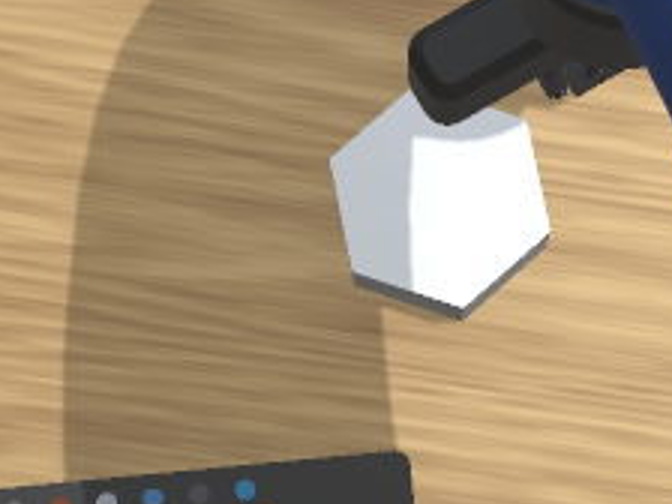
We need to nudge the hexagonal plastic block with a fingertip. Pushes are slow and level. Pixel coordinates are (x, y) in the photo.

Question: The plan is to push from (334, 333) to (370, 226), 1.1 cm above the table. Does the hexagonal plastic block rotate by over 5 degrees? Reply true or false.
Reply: true
